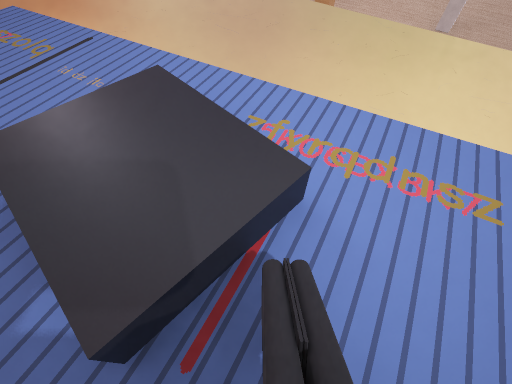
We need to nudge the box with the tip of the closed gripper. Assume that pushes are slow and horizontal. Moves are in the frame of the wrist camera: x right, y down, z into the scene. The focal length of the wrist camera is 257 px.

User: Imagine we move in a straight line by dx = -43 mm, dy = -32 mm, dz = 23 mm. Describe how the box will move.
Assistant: It slides along with almost no turn.

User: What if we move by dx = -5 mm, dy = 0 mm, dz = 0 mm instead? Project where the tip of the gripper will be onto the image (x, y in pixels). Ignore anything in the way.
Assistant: (269, 286)

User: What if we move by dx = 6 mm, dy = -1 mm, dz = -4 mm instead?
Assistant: (304, 287)
